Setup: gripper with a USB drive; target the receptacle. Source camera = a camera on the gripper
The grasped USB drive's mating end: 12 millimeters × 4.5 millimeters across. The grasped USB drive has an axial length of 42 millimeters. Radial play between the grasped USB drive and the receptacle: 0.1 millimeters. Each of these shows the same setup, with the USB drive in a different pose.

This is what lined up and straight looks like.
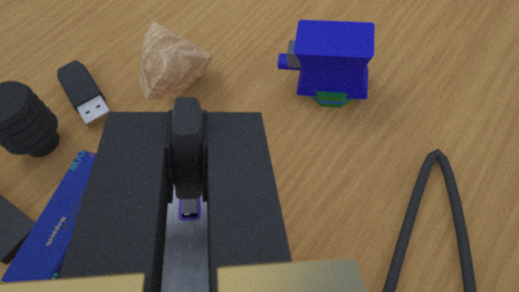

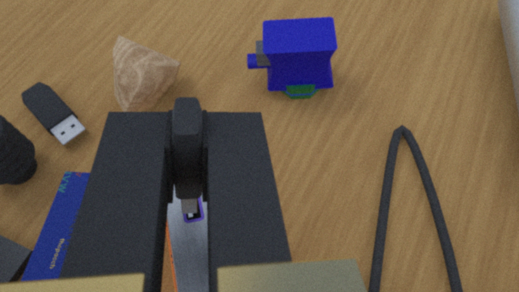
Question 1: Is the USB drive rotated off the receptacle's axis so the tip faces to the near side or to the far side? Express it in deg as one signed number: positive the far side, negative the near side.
0.2

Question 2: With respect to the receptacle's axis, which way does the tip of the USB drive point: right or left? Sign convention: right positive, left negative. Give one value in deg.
1.4

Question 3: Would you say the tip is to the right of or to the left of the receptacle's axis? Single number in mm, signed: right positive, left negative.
-0.5

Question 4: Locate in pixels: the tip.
(189, 195)

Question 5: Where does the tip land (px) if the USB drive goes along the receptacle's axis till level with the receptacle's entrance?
(189, 210)

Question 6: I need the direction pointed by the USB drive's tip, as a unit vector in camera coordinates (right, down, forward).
[-0.16, 0.59, 0.79]

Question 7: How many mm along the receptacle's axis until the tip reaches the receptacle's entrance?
11.3 mm

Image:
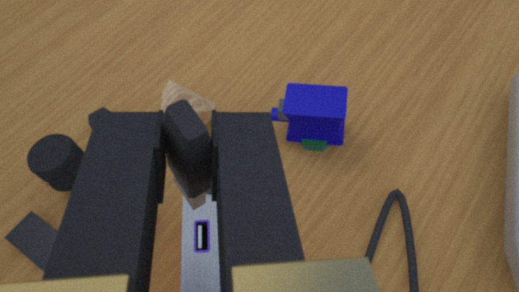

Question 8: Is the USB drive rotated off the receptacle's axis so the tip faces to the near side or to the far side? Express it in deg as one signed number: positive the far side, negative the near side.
2.3

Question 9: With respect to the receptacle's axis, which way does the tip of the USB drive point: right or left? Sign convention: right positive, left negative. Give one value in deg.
0.1

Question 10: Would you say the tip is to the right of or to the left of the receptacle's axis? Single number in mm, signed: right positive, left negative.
-4.2

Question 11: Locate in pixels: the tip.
(189, 191)

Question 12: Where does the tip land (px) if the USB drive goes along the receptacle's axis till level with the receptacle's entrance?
(191, 245)

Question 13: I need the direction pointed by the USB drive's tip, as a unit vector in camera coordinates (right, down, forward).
[-0.17, 0.55, 0.82]

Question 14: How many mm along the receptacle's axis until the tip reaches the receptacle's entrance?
51.5 mm

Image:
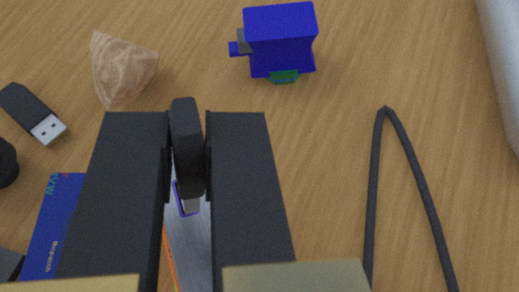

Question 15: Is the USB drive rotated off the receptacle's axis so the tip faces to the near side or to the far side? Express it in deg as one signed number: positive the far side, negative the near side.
-1.8

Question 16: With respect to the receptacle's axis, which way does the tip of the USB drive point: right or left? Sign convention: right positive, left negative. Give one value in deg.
1.8

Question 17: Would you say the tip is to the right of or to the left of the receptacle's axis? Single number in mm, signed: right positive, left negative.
1.3

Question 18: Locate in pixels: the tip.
(189, 195)

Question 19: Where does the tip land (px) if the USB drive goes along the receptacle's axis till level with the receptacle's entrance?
(189, 209)

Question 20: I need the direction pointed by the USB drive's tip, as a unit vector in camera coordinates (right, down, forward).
[-0.16, 0.59, 0.79]

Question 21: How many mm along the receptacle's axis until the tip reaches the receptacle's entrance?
11.3 mm

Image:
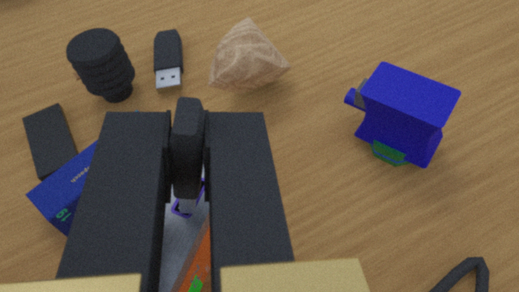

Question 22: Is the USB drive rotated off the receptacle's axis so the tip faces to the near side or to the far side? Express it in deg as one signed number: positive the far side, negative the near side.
-2.7

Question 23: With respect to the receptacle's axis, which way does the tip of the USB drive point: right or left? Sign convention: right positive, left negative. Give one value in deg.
-0.2

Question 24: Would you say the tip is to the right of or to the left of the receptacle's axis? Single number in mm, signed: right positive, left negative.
-0.1

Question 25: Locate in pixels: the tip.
(189, 195)

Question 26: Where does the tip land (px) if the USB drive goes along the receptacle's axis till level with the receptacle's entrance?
(189, 196)

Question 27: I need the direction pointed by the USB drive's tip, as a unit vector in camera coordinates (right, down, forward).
[-0.16, 0.59, 0.79]

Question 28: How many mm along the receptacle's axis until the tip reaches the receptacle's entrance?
0.4 mm

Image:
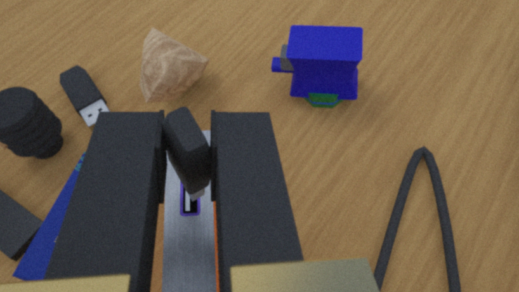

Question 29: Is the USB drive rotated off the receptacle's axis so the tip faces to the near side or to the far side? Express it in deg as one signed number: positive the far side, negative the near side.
10.4

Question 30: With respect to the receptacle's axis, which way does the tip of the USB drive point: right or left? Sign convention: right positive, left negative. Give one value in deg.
0.4

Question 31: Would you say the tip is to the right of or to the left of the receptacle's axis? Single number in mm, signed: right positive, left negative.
0.0

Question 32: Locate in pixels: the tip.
(189, 182)

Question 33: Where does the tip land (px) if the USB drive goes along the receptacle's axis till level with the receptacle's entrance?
(190, 196)

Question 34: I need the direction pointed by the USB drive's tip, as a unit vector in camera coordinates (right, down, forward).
[-0.18, 0.43, 0.88]

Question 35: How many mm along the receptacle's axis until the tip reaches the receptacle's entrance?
10.2 mm

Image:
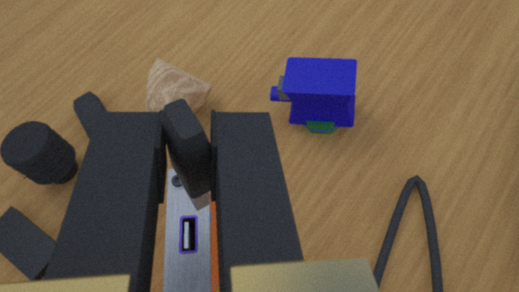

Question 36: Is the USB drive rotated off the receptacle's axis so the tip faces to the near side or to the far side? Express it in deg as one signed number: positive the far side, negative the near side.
0.0

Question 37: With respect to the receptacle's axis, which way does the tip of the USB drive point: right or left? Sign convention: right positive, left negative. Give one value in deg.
0.0

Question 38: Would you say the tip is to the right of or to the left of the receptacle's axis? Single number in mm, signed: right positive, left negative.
4.4

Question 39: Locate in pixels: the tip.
(194, 192)

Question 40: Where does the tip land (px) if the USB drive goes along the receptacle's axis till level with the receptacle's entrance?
(199, 223)

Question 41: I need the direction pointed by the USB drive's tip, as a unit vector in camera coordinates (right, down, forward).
[-0.12, 0.56, 0.82]

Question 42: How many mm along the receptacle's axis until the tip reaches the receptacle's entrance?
28.6 mm

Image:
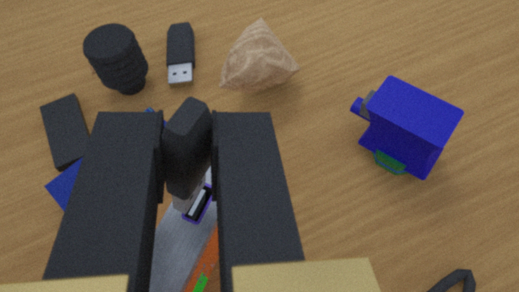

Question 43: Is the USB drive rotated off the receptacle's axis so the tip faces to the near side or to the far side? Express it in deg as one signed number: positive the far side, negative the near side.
-7.5

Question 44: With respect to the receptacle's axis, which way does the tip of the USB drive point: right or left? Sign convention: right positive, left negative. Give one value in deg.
0.1

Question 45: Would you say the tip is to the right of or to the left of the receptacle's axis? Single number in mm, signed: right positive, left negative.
-3.0

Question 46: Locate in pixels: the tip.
(189, 195)

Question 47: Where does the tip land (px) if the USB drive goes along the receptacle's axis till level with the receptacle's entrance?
(190, 204)

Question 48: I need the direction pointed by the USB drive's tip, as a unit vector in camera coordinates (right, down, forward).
[-0.16, 0.59, 0.79]

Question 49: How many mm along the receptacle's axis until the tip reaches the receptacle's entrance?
9.4 mm
